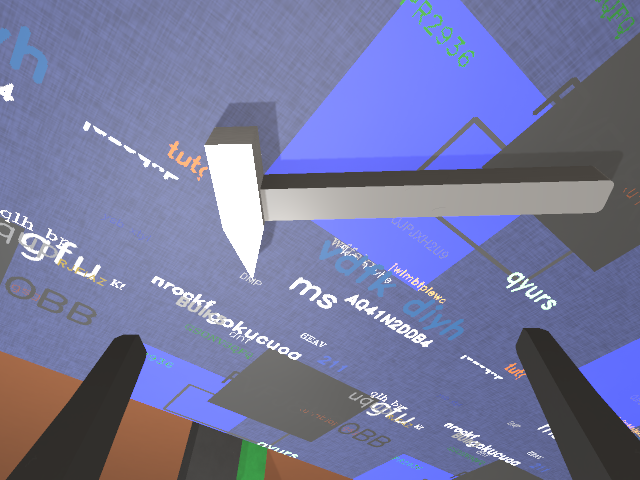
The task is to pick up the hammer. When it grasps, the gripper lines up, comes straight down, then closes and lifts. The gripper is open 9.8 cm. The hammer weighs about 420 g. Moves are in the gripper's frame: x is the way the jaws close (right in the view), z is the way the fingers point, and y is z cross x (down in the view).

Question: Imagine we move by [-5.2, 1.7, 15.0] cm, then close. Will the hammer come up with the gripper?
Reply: Yes

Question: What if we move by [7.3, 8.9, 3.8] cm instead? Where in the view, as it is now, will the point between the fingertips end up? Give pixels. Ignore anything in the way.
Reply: [484, 394]

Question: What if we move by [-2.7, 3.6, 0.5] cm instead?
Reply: [247, 400]
